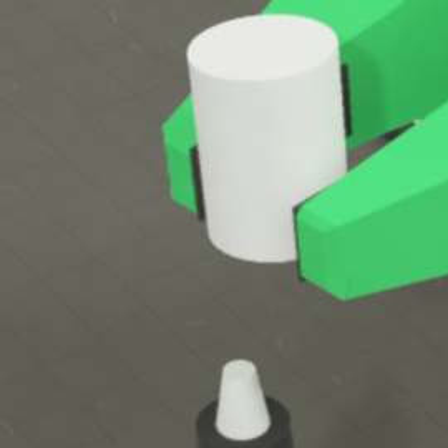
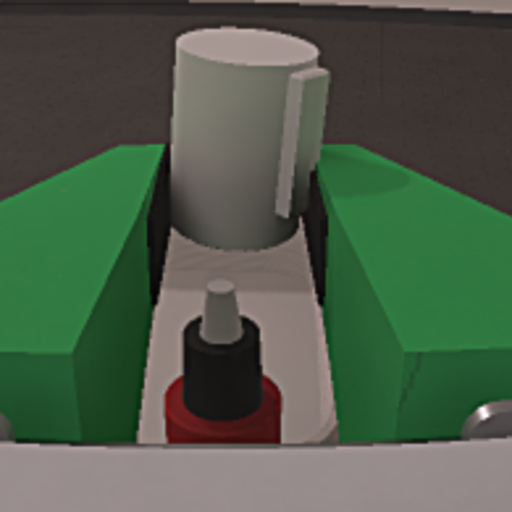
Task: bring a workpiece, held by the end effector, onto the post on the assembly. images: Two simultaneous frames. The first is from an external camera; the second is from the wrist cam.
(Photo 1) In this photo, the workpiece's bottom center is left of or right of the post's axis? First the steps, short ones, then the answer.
Bottom at [279, 226], post at [239, 370]
Gap along the axis ≈ 18.4 mm
Pushed straight on, it lands at [285, 329]
Its miss has a component of 48.3 px right
Scale that way ≈ 6.8 px/mm
Offset = 48.3 / 6.8 = 7.1 mm
Answer: right
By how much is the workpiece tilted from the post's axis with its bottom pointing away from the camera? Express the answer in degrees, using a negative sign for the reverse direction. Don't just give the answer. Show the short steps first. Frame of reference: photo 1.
If it were straight, the workpiece would be seen about 56° from end-on
It's seen about 60° from end-on
Its tail end leans 60 - 56 = 4° away from the camera, so its bottom points towards the camera
Answer: -4
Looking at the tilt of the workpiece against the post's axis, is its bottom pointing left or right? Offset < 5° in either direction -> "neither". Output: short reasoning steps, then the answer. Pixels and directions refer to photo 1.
Bottom at [279, 226]
20 mm back along its center line: [267, 100]
If it were straight, that would be at [273, 105]
The difference has a component of 5.1 px left
At about 7.26 px/mm, that's 5.1 / 7.26 = 0.7 mm
Its tail end leans asin(0.7 / 20) = 2° that way, so its bottom points right
Answer: neither
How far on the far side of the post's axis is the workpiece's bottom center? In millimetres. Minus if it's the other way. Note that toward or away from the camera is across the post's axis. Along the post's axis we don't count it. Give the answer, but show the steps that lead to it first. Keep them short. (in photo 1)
Photo 1: bottom at [279, 226], post at [239, 370]
Photo 2: bottom at [233, 220], post at [220, 286]
Let g be the gap along the axis, d the offset away from photo 1's camera, and s the offset to the right in photo 1
s ≈ 7.1 mm
In photo 1 it looks 20.1 mm out along the axis: 0.79 g + 0.61 d - 0.01 s = 20.1
In photo 2 it looks 10.2 mm out along the axis: 0.87 g - 0.33 d - 0.38 s = 10.2
Solving: g = 18.4 mm, d = 9.3 mm
Answer: 9.3
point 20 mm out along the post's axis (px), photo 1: [231, 257]
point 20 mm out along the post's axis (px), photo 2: [218, 182]
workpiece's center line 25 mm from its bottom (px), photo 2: [246, 66]
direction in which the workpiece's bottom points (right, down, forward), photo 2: [-0.07, 0.92, 0.39]
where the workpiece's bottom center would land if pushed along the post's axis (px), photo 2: [234, 320]
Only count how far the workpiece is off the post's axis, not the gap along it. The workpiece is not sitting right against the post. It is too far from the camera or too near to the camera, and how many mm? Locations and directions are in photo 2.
Too near to the camera, by 11.4 mm.
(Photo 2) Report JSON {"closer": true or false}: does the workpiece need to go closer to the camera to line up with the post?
{"closer": false}
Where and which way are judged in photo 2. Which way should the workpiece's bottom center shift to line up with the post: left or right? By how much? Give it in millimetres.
left, 2.3 mm
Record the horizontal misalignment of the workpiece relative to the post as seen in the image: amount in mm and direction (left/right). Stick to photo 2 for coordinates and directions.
2.3 mm right
